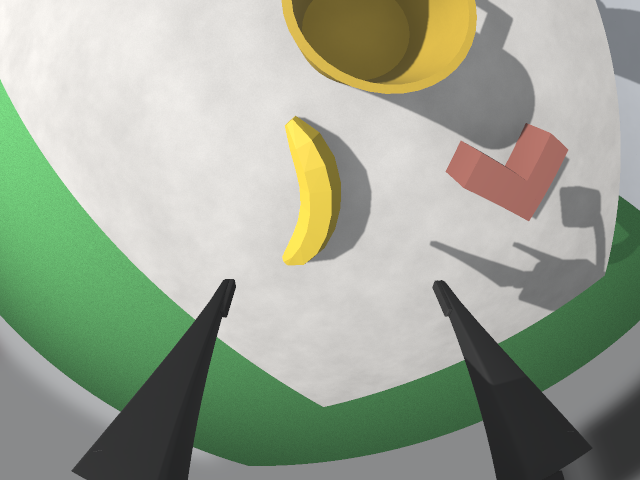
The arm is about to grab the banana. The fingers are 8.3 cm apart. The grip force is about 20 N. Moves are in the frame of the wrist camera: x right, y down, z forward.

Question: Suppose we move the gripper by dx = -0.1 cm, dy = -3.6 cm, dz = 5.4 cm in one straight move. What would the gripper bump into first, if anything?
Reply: Nothing
